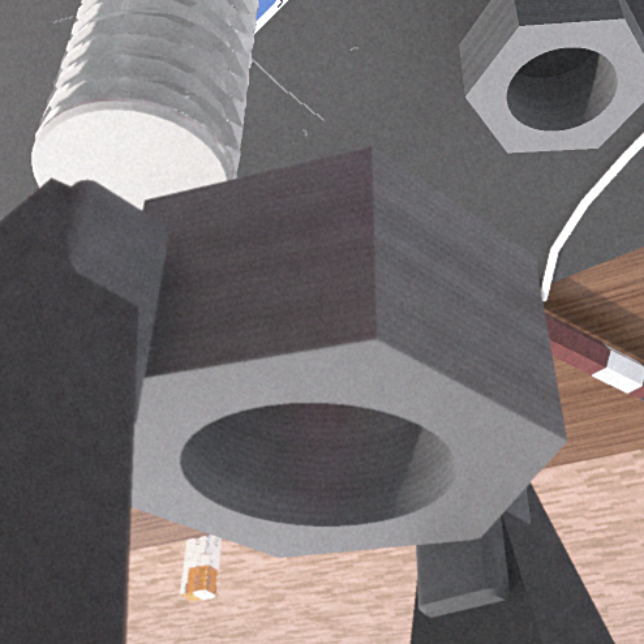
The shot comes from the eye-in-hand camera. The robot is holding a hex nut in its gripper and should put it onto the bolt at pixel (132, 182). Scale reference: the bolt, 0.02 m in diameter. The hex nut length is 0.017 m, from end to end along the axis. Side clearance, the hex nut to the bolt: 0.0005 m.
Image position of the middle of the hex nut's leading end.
(321, 293)

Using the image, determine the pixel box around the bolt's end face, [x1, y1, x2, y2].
[36, 110, 227, 243]

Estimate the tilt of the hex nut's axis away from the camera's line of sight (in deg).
53 degrees

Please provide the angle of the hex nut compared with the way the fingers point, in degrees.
0 degrees

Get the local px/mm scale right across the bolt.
10.6

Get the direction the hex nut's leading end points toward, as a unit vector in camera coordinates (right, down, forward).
[0.04, -0.77, 0.64]

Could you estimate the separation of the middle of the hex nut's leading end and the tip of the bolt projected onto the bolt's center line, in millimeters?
10.5 mm

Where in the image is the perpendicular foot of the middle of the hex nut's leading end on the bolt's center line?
(112, 269)
